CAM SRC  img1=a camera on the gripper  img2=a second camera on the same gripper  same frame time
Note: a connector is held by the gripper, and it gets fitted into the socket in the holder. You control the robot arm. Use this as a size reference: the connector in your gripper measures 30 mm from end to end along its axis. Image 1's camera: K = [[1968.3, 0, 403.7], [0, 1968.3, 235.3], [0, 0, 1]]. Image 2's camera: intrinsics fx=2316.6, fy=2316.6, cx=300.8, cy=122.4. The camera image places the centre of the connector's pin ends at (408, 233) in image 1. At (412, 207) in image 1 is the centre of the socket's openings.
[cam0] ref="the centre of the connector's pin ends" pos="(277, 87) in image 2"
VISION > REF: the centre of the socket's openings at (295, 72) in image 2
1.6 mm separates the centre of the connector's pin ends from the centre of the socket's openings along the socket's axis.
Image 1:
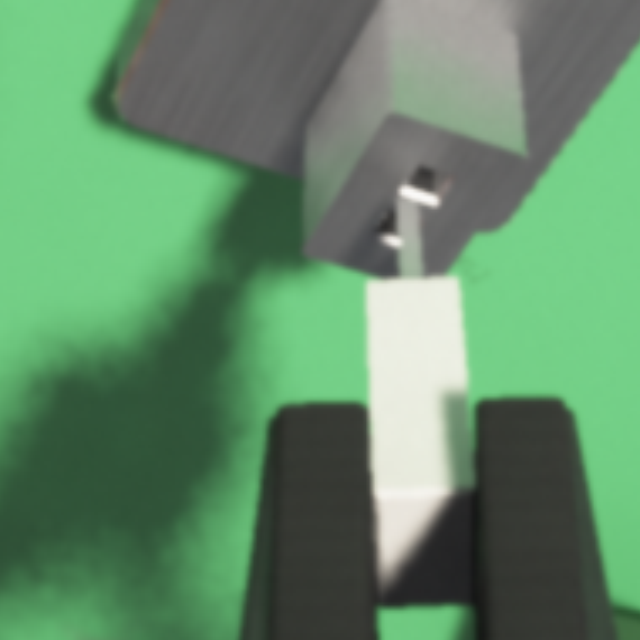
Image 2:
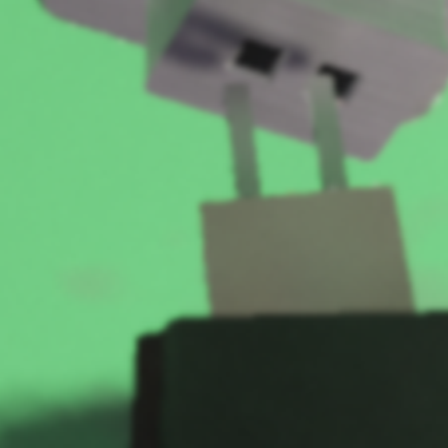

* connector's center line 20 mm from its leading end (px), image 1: (419, 434)
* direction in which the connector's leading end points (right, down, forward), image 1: [-0.04, -0.65, 0.76]
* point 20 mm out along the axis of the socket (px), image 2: (300, 327)
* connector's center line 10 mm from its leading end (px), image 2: (295, 212)
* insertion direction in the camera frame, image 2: [-0.01, -0.72, 0.69]
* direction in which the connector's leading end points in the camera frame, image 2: [-0.11, -0.73, 0.67]
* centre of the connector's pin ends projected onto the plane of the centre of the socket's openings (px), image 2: (277, 69)
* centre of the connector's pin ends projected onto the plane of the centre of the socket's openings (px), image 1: (407, 217)
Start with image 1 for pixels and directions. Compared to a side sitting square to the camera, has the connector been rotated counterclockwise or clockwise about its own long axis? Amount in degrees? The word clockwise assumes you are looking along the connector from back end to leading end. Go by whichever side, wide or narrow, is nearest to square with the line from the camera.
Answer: 1.1° clockwise
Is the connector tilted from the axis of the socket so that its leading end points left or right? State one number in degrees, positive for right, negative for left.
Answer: -1.3
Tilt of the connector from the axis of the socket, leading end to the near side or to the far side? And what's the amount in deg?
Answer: 5.4° to the far side
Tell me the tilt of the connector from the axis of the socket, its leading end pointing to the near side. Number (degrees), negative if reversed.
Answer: -5.4
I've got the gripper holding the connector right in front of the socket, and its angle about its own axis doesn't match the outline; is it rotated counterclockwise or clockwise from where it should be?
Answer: It's rotated 26.5° counterclockwise from where it should be.
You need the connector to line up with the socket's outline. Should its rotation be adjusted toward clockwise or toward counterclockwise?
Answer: It should be adjusted toward clockwise.
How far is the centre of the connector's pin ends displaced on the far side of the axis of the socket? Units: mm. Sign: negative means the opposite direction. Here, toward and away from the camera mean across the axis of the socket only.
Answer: 1.1
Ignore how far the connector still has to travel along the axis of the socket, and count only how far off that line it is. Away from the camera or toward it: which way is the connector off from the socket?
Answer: away
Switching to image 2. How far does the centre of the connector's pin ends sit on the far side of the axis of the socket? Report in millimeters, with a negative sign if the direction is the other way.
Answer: -0.3
